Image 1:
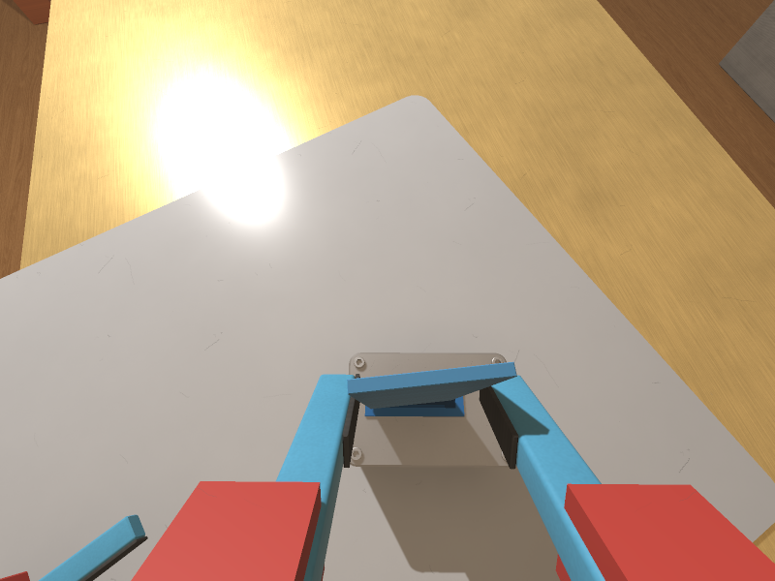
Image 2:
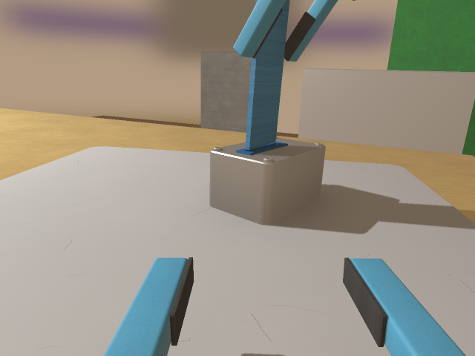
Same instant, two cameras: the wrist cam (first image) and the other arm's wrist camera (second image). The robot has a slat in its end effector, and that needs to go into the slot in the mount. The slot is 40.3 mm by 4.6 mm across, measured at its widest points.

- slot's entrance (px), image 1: (414, 402)
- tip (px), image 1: (410, 401)
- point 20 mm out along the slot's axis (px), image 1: (416, 398)
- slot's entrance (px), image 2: (263, 146)
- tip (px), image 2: (261, 145)
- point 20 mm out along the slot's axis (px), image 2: (265, 119)
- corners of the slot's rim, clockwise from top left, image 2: (244, 150), (276, 142), (281, 143), (249, 151)
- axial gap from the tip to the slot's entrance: 1.3 mm
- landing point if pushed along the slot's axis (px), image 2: (261, 147)
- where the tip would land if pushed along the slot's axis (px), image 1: (410, 401)
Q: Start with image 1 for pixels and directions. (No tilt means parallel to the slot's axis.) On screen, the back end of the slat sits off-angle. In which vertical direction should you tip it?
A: Up
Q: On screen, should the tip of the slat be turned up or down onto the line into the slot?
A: down
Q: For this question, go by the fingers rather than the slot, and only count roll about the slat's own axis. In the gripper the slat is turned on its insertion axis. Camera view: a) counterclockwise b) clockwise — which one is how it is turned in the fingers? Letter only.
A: a
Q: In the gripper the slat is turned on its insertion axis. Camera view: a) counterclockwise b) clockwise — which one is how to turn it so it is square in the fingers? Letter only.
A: b
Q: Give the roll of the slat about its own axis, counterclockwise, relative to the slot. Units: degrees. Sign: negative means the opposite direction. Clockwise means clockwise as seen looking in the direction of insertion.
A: +6
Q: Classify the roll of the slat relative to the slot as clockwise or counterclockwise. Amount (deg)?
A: counterclockwise, 6 degrees
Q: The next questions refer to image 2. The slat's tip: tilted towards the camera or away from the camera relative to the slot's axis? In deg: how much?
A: away, 1 degree
